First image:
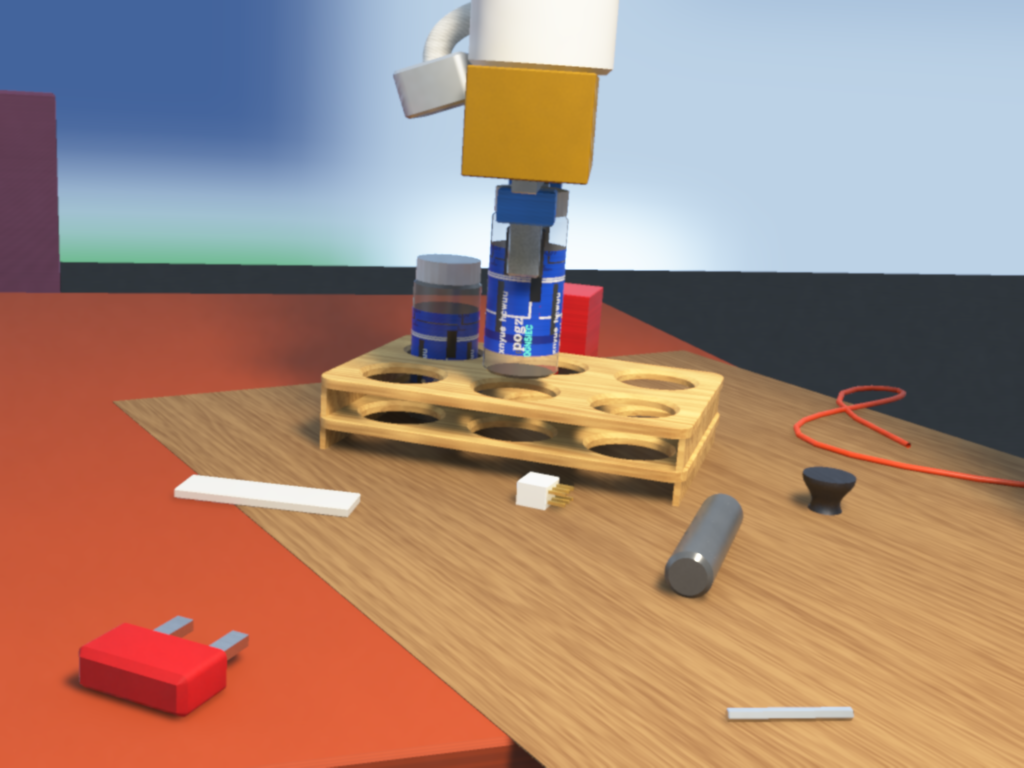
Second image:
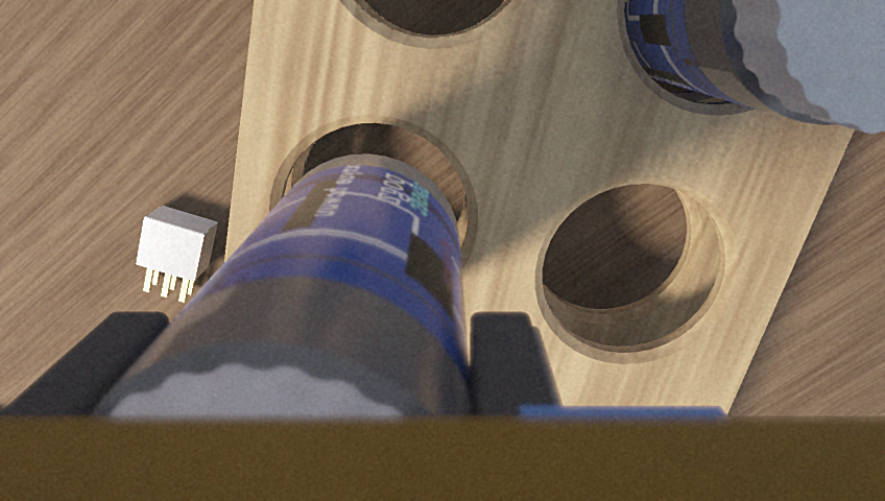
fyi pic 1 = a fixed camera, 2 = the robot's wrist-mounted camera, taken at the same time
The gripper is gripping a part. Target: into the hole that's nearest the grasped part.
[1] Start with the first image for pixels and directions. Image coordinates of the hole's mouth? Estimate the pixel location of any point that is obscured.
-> (515,388)
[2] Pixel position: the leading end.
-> (519,370)
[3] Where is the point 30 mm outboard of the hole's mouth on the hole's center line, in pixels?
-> (519,330)
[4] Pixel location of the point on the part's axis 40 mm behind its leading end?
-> (525,293)
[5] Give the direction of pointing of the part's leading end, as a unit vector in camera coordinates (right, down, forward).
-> [-0.06, 0.97, 0.24]
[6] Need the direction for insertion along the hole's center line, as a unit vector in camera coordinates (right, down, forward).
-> [-0.06, 0.97, 0.24]
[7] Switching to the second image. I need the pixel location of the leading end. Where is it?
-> (368,241)
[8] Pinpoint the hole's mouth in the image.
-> (373,220)
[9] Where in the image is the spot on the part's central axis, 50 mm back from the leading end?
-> (327,366)
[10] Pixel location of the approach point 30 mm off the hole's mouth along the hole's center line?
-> (356,271)
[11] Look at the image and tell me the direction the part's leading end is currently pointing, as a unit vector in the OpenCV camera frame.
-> [0.00, -0.34, 0.94]
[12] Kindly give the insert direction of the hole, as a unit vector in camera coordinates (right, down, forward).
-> [0.00, -0.34, 0.94]
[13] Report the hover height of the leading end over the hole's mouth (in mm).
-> 9 mm
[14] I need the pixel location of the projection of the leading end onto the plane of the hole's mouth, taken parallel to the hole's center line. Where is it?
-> (373,227)
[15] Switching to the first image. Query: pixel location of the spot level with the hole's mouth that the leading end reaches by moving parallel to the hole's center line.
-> (518,388)
